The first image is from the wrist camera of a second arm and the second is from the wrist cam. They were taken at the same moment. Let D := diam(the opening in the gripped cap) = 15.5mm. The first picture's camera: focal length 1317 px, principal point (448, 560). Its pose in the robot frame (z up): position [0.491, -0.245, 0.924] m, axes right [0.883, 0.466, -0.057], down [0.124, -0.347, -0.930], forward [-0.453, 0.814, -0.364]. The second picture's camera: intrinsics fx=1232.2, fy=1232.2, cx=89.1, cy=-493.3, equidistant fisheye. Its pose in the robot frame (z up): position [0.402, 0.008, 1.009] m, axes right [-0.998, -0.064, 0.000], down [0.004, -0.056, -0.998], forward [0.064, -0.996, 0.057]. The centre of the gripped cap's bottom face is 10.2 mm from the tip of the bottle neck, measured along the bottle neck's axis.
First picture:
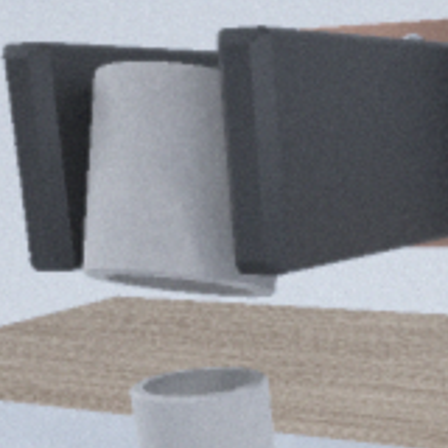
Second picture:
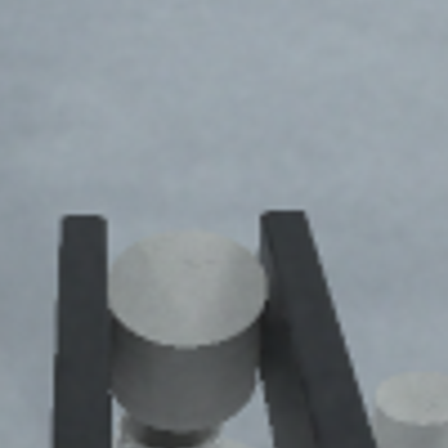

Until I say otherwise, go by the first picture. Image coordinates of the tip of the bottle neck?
(199, 381)
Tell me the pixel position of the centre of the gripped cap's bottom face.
(180, 285)
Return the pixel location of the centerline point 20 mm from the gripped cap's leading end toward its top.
(193, 91)
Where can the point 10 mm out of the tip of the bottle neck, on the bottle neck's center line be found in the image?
(187, 288)
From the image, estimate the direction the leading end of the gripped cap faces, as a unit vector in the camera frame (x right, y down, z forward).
[-0.09, 0.99, 0.10]
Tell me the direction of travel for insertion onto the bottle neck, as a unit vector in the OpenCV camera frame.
[0.06, 0.93, 0.36]
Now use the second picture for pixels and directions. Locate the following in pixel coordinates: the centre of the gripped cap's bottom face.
(182, 374)
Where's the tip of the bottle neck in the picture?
(170, 425)
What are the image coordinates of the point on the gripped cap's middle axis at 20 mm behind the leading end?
(186, 287)
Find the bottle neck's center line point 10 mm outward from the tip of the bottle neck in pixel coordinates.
(172, 372)
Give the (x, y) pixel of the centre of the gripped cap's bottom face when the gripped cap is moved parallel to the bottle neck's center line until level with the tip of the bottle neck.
(180, 428)
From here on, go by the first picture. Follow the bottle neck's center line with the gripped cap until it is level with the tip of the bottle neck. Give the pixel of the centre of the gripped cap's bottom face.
(192, 379)
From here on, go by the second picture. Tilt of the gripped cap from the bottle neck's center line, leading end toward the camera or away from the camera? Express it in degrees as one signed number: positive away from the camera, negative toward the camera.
+18
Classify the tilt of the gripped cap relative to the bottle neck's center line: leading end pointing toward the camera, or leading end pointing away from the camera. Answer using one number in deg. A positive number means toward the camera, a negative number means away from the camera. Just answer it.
-18
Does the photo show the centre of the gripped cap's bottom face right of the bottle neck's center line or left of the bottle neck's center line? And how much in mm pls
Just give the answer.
right, 1.4 mm
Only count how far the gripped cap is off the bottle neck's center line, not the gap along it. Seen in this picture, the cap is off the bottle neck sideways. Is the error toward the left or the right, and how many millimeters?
Toward the right, 1.4 mm
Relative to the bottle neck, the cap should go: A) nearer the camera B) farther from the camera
B
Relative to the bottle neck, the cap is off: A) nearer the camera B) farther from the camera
A
